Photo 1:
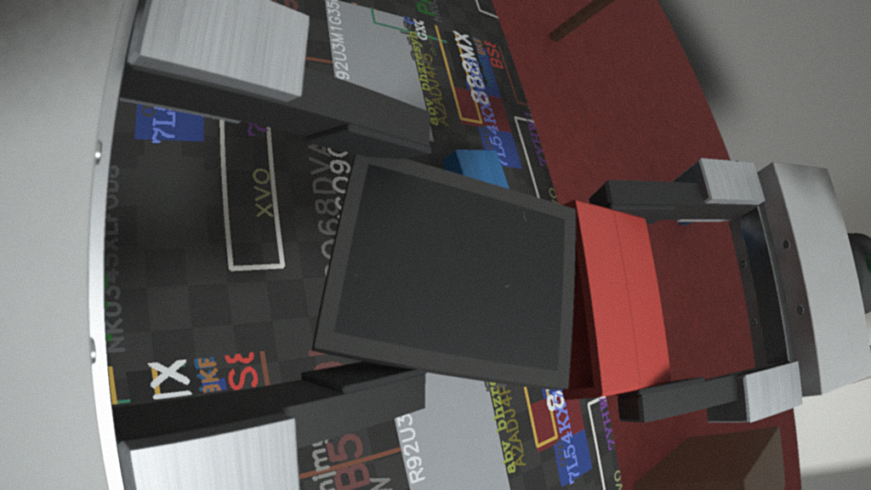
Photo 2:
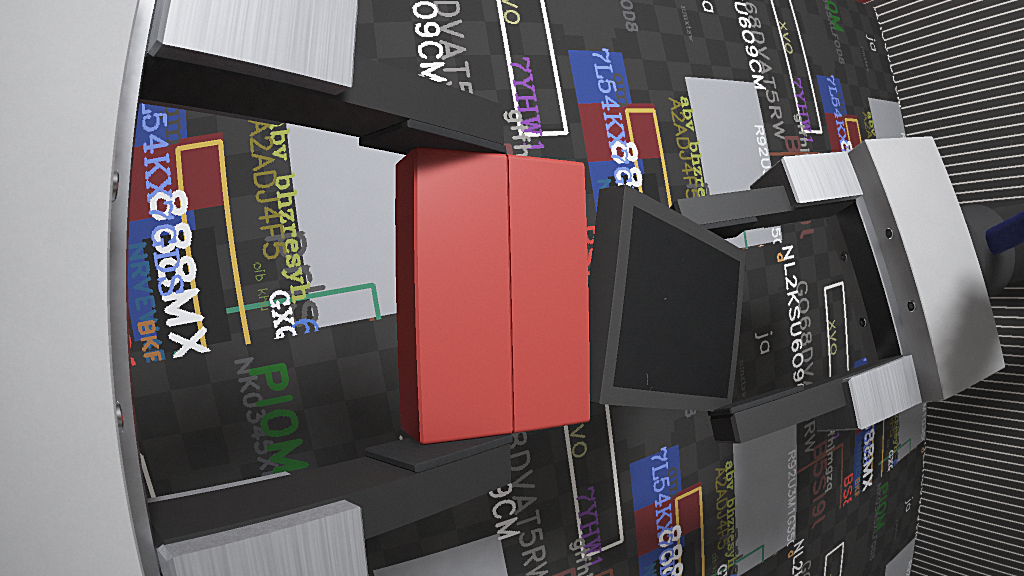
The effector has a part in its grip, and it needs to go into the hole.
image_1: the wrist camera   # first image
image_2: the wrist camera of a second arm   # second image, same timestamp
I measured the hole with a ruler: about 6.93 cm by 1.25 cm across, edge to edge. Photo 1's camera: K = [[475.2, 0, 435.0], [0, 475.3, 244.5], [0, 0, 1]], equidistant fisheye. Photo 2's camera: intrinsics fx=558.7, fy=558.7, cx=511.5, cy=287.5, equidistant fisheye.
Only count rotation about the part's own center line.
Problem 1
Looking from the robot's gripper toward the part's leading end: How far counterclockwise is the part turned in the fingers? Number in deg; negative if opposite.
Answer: 16.9
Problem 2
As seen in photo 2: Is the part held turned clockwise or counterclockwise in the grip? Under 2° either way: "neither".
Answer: Clockwise
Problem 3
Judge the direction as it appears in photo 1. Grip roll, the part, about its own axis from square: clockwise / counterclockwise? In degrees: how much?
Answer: Counterclockwise, 16.9°
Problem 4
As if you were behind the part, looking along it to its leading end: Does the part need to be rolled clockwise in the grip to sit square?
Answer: Yes
